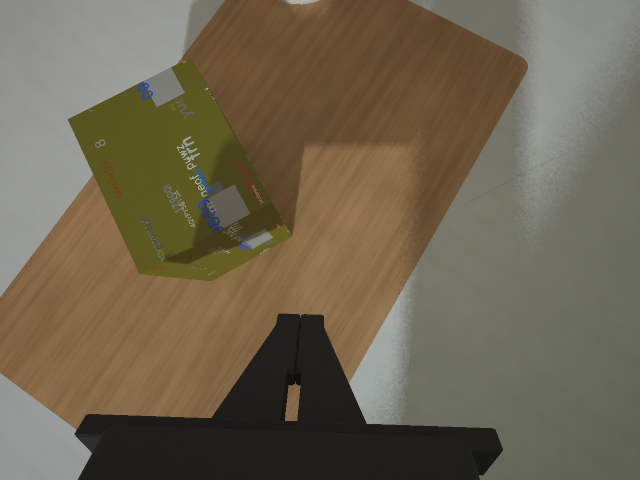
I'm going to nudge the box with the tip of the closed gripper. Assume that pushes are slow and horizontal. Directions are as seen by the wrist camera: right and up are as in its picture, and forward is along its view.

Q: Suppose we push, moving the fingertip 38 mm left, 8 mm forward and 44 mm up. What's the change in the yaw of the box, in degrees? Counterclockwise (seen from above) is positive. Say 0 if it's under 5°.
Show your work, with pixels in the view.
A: The push goes from [301, 320] to [214, 213].
In the view, it goes mostly up.
The center of mass is at [203, 189]. Projected to the push's height, it's at [177, 168].
The push's line passes through the center of mass.
Pushing up, through the center of mass, slides it with almost no turn.
Answer: 0

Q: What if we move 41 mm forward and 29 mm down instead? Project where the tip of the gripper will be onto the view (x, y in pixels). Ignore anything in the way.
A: [305, 355]

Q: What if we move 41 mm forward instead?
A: [305, 300]
